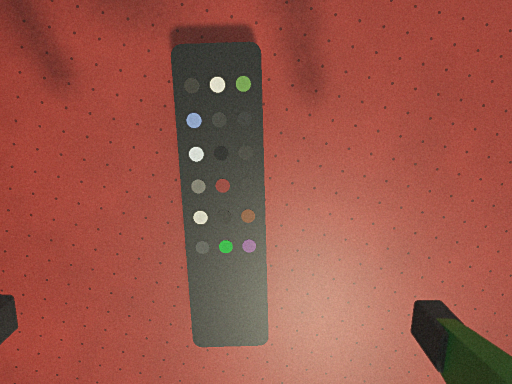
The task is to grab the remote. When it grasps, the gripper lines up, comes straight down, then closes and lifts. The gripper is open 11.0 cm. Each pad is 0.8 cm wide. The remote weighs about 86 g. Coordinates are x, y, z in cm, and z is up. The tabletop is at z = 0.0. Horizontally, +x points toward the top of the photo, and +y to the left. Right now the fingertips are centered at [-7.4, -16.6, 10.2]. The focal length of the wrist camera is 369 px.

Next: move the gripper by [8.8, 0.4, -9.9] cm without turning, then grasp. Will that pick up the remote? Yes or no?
No

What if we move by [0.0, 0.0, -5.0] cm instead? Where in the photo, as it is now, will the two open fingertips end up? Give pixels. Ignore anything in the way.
[93, 245] and [361, 249]

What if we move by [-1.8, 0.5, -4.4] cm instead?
[80, 293] and [350, 297]
